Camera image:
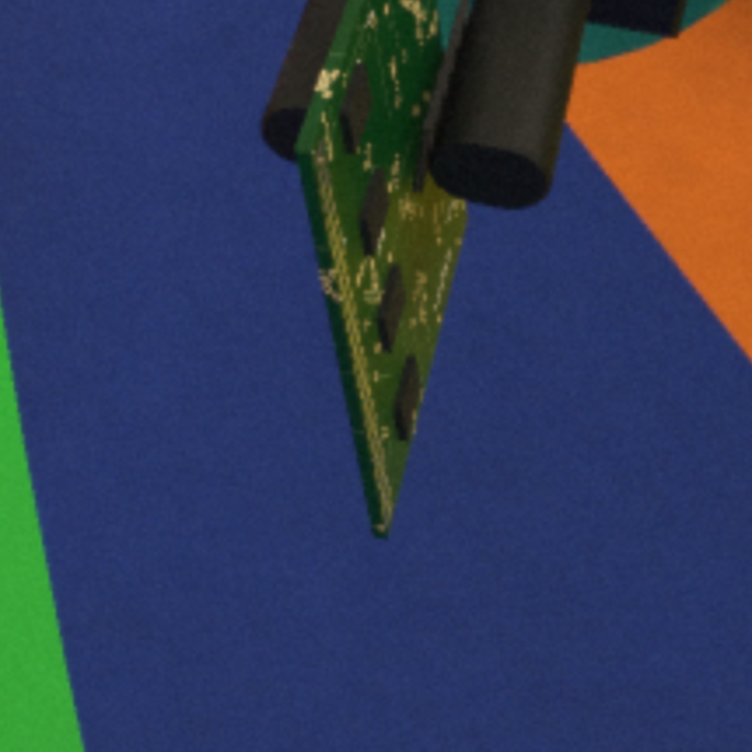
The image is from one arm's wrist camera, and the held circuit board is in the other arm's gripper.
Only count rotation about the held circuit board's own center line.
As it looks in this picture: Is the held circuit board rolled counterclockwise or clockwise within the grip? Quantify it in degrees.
Counterclockwise, 13.4 degrees
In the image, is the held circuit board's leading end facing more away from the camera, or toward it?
Toward
